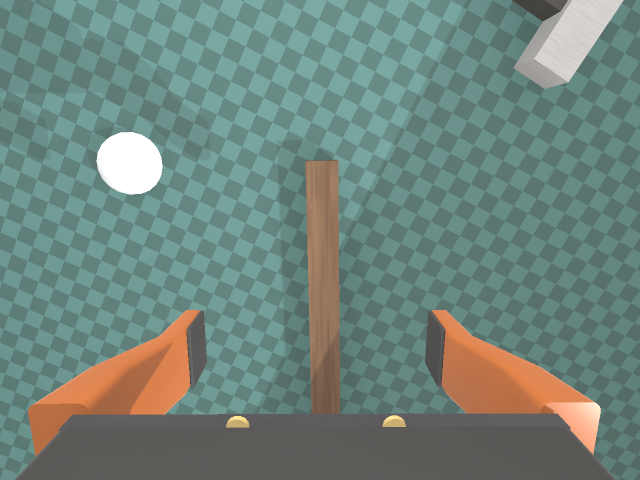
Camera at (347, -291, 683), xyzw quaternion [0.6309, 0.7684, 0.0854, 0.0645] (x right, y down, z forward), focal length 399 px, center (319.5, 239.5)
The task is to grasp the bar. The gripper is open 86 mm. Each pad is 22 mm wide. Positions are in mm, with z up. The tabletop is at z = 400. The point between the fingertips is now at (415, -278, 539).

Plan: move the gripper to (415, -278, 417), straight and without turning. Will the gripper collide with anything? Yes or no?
No

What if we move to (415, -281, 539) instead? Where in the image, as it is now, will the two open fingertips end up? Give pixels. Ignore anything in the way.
(197, 335) and (418, 335)

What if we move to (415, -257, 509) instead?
(266, 315) and (451, 315)

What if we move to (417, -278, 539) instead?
(204, 340) and (424, 340)

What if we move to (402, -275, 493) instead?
(238, 272) and (412, 272)
